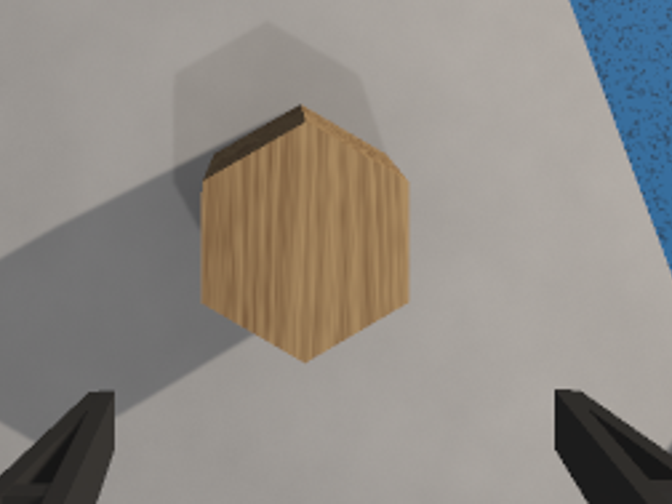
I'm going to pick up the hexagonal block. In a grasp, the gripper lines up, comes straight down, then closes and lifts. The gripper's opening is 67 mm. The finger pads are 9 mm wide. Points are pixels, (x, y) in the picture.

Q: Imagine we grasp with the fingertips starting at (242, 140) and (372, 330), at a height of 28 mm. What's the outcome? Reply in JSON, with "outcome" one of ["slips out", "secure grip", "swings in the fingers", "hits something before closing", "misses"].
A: {"outcome": "secure grip"}
